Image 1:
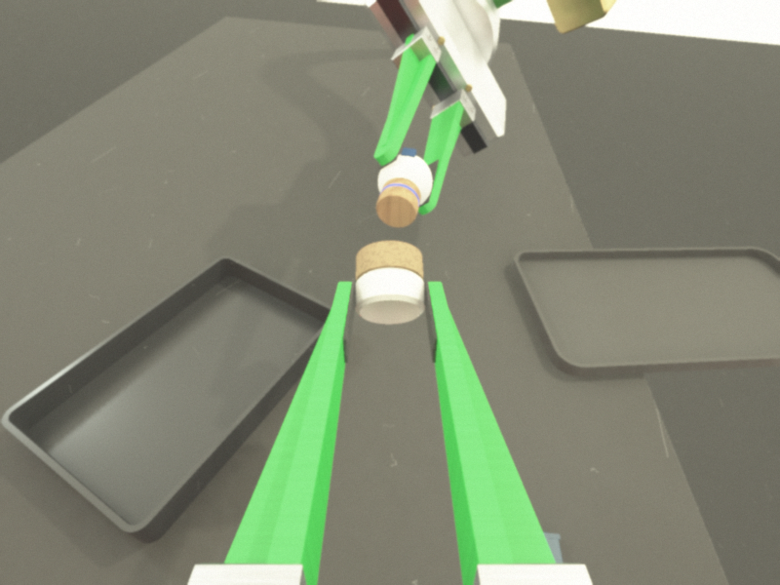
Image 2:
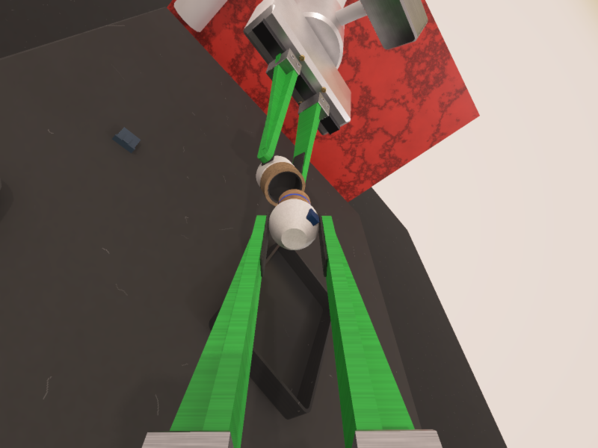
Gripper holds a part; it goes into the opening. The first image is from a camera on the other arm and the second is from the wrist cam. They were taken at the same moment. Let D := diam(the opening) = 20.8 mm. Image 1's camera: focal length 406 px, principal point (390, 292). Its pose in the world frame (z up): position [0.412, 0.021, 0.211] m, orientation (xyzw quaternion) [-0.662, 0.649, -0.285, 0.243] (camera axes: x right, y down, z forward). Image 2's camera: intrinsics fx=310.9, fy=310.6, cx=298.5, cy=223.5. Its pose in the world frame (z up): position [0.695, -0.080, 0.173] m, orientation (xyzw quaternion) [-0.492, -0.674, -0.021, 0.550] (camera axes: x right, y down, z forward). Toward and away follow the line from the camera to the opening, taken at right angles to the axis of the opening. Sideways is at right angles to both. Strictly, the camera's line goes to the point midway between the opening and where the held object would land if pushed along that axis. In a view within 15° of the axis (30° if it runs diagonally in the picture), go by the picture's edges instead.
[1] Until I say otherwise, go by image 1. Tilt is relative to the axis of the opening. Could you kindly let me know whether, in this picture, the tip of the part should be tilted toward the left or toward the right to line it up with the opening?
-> The tip should be tilted toward the right.

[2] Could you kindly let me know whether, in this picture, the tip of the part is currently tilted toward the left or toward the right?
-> The tip is tilted toward the left.
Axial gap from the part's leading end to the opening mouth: 23.9 mm
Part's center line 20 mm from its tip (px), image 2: (294, 221)
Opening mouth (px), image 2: (285, 188)
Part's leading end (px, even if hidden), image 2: (294, 203)

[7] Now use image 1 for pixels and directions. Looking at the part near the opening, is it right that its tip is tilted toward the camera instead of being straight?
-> Yes
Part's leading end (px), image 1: (395, 211)
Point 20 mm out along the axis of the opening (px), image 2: (295, 202)
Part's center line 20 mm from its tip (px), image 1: (404, 185)

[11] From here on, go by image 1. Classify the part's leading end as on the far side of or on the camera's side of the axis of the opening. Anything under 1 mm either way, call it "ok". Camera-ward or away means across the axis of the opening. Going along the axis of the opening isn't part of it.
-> ok

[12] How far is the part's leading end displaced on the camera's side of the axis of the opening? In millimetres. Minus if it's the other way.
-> -0.5
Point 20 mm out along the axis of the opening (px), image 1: (388, 218)

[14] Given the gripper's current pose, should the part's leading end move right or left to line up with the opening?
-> Left

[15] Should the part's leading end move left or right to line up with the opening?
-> Left
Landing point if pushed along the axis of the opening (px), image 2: (281, 185)
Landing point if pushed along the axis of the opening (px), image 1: (397, 259)
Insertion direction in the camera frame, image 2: [-0.34, -0.51, 0.79]
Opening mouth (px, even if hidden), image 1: (389, 258)
